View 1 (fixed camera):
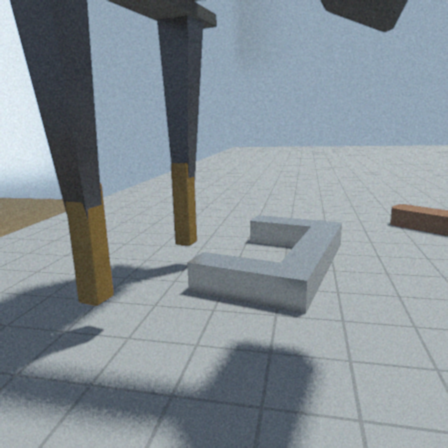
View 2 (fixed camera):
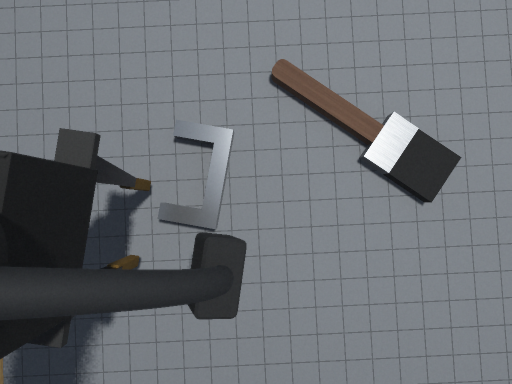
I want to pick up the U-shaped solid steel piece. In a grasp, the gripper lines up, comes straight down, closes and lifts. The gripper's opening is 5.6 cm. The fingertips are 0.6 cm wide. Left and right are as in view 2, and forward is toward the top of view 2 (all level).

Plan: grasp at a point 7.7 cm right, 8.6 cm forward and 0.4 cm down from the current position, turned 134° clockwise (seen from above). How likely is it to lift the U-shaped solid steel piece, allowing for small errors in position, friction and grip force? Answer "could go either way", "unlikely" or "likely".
unlikely
